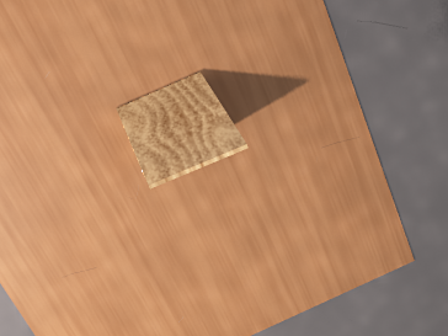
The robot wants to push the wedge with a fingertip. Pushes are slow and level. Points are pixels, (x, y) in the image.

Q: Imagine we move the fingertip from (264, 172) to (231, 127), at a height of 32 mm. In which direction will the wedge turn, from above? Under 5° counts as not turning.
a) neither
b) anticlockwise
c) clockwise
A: b

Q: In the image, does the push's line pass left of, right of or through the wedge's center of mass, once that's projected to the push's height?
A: Right of it

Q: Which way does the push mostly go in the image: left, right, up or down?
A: up
